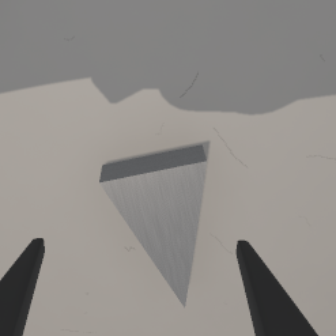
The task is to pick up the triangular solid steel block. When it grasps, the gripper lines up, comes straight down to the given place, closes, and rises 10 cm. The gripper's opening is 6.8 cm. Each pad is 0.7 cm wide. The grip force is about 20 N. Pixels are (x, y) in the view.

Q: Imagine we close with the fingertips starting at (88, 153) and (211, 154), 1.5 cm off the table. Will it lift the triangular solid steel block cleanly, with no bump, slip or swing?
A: No
